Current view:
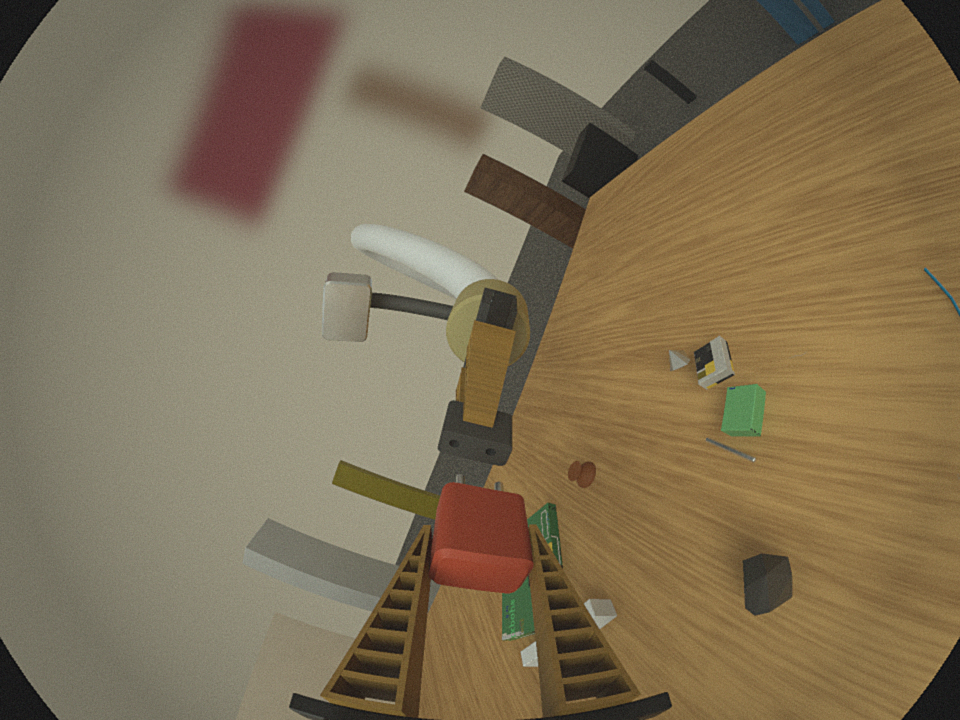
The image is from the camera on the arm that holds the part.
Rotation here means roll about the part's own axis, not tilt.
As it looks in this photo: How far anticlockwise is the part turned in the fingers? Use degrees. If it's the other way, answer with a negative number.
-15
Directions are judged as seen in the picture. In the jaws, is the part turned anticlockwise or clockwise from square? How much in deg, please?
clockwise, 15°
